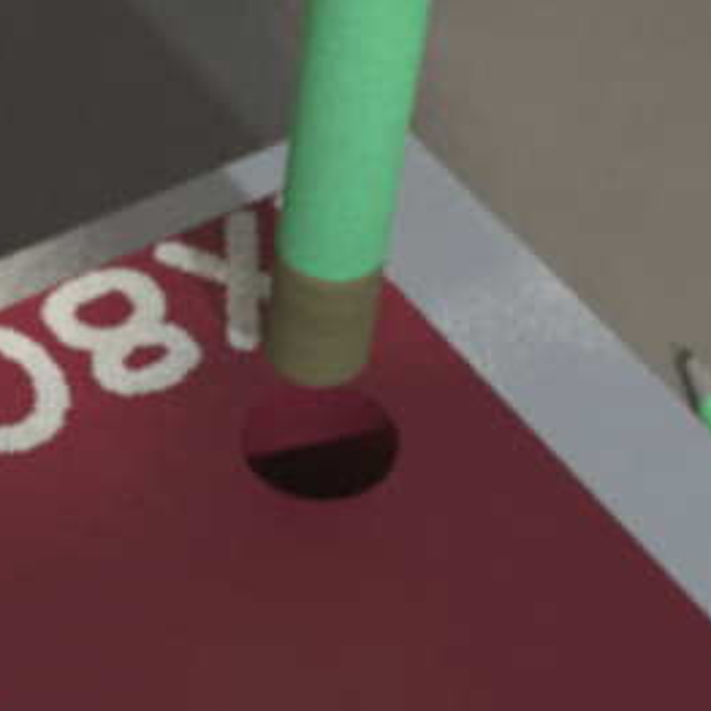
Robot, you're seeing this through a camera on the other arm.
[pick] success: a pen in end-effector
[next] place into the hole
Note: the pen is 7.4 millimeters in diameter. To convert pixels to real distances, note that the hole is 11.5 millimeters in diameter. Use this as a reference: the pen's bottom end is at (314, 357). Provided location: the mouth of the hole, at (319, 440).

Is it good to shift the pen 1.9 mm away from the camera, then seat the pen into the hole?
Not yet. That move goes the wrong way. Swing the pen's top 3° left, pivoting on its leading end. Move the pen 1.9 mm toward the camera. Then slide it straight in.
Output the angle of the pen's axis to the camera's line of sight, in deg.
44°
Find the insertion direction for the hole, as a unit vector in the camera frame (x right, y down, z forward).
[0.02, 0.64, 0.77]
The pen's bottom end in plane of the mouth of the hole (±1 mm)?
No
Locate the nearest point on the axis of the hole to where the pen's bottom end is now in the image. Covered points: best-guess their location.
(324, 378)
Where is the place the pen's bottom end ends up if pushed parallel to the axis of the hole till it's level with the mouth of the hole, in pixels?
(309, 419)
